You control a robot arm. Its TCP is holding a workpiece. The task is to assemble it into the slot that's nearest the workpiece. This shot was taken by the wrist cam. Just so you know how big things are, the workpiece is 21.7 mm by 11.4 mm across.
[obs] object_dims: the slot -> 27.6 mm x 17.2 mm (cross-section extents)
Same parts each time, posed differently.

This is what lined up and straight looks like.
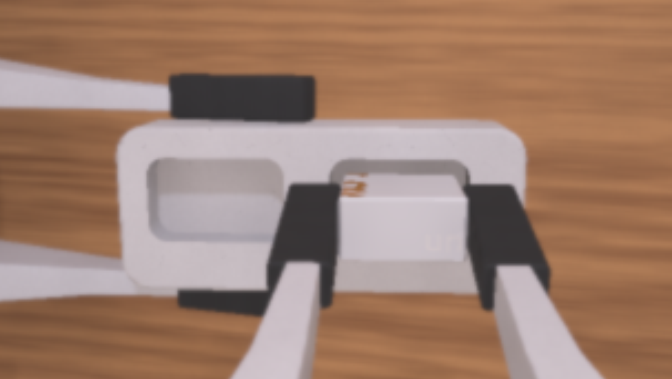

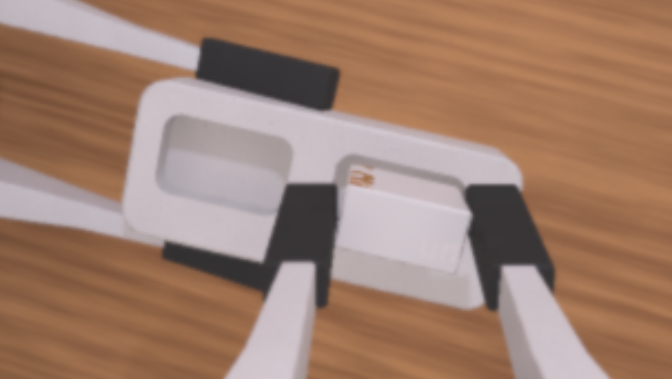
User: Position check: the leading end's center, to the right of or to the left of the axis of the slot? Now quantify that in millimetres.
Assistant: 0 mm

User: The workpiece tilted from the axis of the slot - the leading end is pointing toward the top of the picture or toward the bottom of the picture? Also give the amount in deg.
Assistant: 0°

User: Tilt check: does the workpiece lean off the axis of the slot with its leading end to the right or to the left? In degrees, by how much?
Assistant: 0°

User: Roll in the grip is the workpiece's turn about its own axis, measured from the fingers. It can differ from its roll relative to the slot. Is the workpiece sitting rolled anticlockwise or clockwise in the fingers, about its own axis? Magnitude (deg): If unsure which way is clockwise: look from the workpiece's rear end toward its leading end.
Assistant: clockwise, 13°

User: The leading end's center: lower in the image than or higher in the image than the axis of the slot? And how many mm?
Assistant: higher, 2 mm

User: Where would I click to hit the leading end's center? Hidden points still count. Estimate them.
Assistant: (398, 202)

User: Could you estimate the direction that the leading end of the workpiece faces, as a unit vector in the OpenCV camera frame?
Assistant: [0.05, -0.18, 0.98]
